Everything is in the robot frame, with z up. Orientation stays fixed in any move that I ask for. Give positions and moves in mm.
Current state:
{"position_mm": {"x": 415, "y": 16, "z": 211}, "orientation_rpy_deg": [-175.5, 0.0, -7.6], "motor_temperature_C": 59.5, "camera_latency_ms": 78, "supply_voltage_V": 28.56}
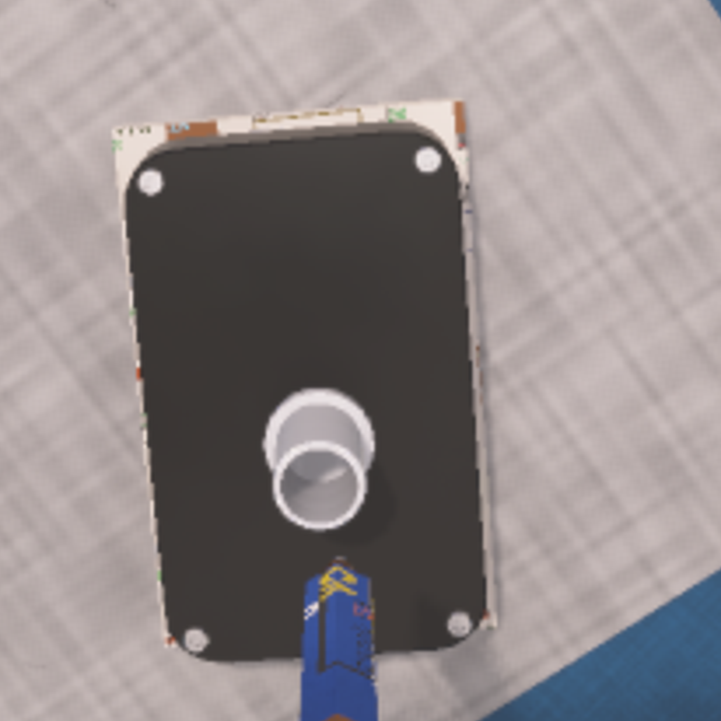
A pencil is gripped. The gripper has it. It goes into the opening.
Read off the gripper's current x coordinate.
415 mm
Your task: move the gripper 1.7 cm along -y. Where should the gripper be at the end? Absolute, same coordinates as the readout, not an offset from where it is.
{"x": 415, "y": -1, "z": 211}
